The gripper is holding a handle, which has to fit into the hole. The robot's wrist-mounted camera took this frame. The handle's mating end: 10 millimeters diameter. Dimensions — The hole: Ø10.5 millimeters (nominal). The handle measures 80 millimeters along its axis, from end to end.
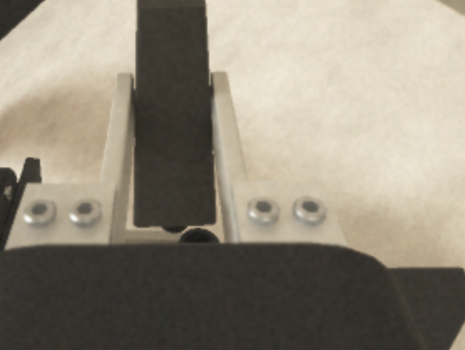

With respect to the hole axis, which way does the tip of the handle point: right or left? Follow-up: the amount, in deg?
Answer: 3.2° right
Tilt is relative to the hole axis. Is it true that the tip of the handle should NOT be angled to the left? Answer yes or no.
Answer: no
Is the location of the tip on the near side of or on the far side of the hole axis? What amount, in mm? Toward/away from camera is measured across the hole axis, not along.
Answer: 0.2 mm to the far side
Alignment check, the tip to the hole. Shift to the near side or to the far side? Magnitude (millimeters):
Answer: 0.2 mm to the near side
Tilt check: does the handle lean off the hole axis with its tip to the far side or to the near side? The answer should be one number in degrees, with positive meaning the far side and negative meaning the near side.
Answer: 0.4
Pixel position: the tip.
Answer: (174, 222)
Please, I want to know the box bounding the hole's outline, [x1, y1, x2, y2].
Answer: [184, 232, 215, 257]
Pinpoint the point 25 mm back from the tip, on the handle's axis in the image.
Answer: (173, 165)
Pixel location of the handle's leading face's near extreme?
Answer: (172, 233)
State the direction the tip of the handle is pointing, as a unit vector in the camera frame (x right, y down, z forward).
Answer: [0.03, 0.83, 0.55]
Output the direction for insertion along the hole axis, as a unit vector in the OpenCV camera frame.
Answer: [-0.03, 0.83, 0.55]
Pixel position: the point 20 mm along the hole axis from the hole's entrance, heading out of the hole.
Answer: (204, 202)
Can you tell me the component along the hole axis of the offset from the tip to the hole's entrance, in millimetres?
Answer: 9.2
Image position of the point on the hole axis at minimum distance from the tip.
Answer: (201, 226)
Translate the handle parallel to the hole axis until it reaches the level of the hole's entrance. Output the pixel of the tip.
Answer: (172, 240)
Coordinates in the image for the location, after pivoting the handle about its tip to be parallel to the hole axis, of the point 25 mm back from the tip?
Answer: (177, 165)
